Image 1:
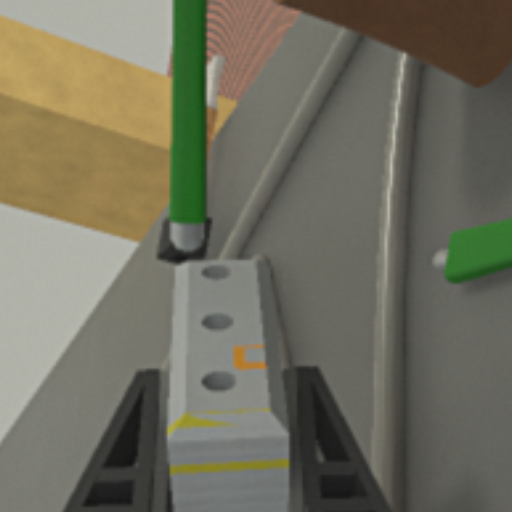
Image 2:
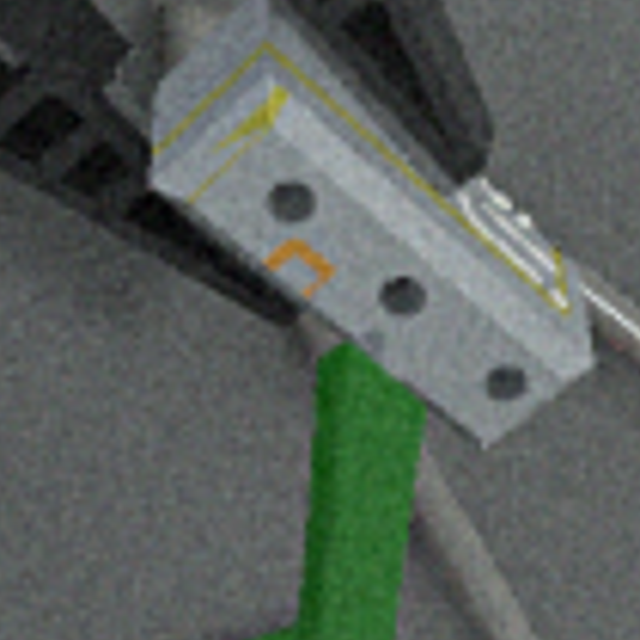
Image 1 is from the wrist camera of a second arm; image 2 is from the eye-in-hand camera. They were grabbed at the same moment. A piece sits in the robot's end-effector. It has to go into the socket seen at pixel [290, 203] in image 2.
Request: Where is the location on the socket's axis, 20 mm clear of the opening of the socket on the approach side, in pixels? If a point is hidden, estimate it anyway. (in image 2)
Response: (292, 334)
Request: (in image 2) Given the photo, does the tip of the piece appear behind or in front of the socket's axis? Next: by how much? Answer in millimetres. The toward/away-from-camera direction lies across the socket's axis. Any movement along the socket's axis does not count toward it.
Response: 3 mm behind
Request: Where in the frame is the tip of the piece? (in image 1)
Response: (187, 243)
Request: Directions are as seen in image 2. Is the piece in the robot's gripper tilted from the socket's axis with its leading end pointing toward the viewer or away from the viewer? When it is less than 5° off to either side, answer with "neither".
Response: neither
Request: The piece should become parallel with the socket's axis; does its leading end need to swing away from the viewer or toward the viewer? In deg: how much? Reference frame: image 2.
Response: 0°
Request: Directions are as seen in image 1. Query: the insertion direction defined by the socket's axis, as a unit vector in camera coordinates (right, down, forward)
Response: [-0.04, 0.81, 0.58]
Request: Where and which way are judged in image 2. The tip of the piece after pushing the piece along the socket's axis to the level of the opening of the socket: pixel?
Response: (371, 228)
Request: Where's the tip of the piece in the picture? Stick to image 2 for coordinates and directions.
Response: (377, 344)
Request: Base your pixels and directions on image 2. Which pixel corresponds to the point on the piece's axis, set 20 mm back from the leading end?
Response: (360, 493)
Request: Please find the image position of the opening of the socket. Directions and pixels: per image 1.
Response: (219, 381)
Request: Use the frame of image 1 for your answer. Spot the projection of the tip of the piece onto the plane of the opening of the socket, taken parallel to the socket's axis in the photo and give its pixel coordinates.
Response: (194, 352)
